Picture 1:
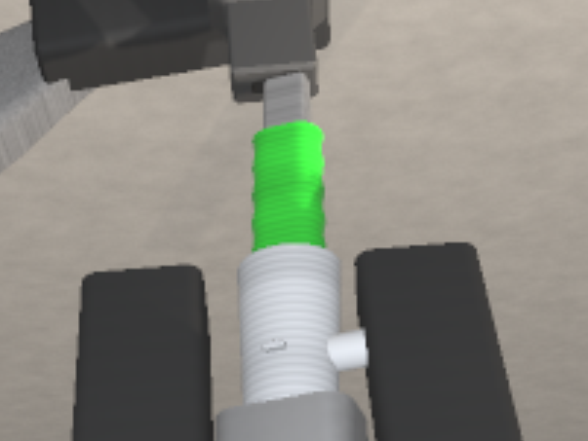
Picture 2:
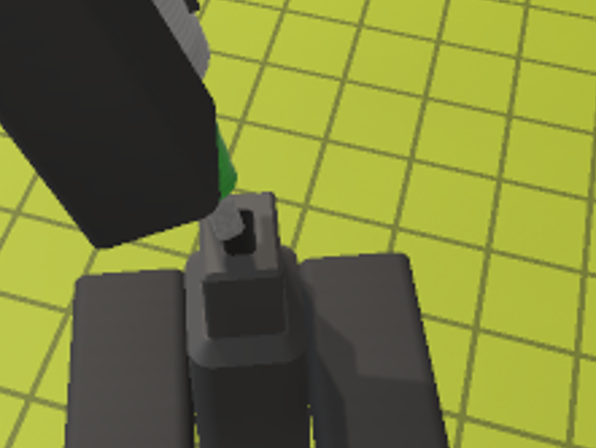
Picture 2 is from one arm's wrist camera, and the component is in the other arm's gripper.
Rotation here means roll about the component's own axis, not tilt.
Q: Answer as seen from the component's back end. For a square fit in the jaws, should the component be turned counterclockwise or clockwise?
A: clockwise

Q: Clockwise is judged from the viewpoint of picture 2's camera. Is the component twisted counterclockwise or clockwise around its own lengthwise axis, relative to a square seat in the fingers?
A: counterclockwise
